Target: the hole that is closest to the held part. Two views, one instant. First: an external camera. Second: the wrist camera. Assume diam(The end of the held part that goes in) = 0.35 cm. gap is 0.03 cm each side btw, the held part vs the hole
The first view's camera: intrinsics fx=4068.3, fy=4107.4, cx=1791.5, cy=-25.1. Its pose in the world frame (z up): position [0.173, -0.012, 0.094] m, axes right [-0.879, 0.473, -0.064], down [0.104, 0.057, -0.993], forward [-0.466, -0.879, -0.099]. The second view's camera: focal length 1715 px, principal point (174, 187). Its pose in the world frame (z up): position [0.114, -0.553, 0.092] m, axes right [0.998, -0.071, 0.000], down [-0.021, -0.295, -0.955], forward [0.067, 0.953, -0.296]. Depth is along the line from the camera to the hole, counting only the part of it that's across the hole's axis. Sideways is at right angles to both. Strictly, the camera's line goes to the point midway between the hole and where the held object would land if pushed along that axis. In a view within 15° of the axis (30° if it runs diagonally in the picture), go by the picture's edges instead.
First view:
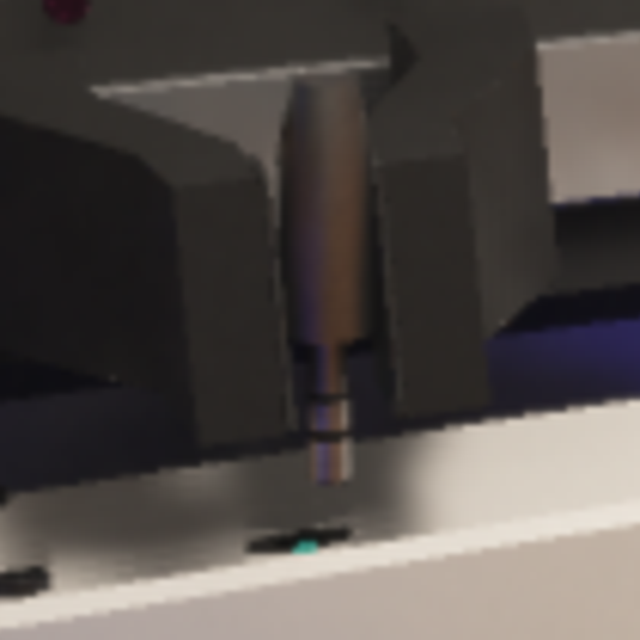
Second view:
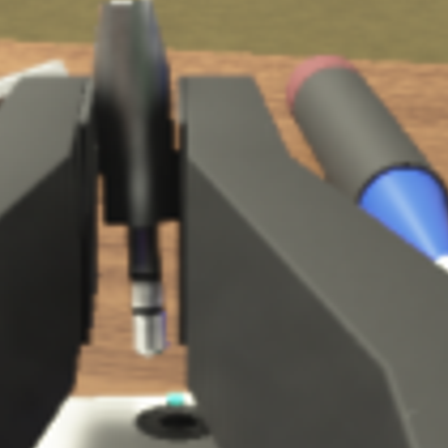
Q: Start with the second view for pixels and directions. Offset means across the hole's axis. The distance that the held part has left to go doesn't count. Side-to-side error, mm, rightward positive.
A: -2.8 mm
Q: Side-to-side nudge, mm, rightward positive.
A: 2.8 mm
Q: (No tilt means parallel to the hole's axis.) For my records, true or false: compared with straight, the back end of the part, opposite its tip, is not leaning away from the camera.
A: False
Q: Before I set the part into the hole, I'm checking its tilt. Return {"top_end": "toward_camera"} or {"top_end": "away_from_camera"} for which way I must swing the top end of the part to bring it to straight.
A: {"top_end": "toward_camera"}
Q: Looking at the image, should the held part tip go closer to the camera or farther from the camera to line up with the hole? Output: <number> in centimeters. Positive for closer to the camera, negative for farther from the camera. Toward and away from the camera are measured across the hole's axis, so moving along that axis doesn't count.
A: 0.45
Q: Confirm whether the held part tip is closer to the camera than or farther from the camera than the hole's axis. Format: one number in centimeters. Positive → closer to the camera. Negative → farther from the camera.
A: -0.45
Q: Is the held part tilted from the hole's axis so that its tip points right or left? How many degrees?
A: right, 4°
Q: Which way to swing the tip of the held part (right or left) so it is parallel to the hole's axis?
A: left
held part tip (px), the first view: (329, 482)
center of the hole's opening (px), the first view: (297, 541)
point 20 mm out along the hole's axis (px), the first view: (275, 319)
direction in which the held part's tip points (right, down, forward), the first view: [-0.06, 0.97, 0.21]
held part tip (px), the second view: (151, 352)
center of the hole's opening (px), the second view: (178, 421)
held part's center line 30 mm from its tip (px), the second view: (130, 65)
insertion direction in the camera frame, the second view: [0.00, 0.96, 0.30]
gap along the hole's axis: 0.58 cm
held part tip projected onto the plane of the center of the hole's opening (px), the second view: (151, 403)
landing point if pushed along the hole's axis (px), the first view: (335, 546)
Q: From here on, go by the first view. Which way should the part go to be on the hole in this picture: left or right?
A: left
